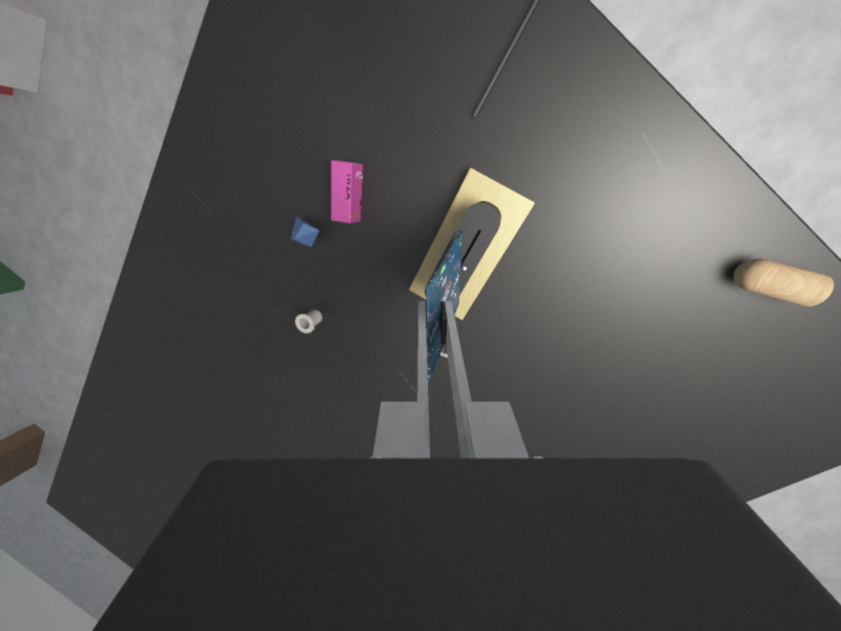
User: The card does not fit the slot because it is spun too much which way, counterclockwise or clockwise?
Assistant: counterclockwise
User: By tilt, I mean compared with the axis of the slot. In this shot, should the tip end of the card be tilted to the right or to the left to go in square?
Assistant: It should be tilted to the left.
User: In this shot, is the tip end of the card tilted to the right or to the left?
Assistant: It's tilted to the right.
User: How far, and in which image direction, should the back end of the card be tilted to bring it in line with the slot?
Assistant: 2° to the right
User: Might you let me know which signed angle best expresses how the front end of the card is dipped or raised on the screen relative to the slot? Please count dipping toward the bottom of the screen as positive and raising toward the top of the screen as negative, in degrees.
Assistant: -10°
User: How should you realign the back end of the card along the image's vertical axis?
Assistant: Tilt it up
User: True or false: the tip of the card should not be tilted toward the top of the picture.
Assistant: True
